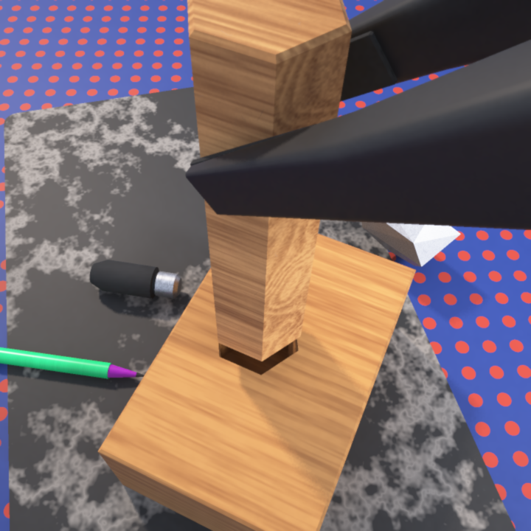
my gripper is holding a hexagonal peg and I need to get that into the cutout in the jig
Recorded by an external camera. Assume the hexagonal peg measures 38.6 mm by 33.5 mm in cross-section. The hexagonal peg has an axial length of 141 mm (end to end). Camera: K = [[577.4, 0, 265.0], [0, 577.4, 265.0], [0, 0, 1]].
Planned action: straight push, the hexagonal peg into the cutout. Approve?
Yes. It's lined up and straight, so guide it straight in.

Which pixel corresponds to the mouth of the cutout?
(257, 333)

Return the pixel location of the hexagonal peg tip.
(257, 319)

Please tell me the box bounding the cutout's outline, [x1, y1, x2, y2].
[217, 296, 297, 372]

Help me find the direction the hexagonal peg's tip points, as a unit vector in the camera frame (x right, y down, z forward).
[-0.03, 0.55, 0.83]

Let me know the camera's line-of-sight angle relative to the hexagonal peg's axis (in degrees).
28°

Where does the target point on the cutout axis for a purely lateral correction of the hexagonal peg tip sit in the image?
(257, 319)

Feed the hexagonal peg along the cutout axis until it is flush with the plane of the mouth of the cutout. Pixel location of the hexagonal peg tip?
(257, 333)

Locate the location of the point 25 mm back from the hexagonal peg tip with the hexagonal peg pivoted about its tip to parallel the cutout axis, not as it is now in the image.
(258, 288)
